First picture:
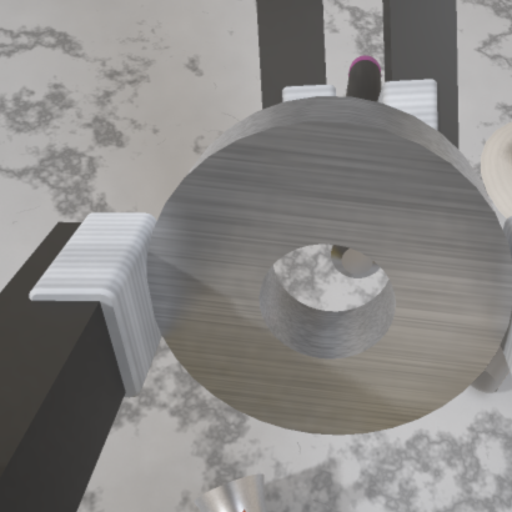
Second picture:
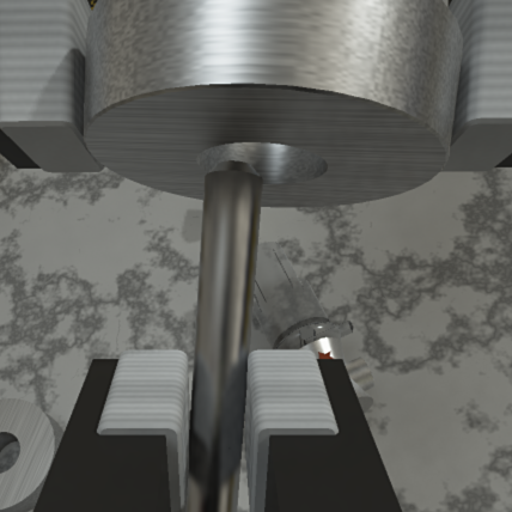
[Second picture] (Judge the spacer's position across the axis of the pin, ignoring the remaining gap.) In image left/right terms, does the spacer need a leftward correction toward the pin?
Yes

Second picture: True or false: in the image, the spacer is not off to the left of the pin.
True

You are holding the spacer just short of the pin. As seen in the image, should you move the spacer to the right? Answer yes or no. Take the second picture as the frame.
No
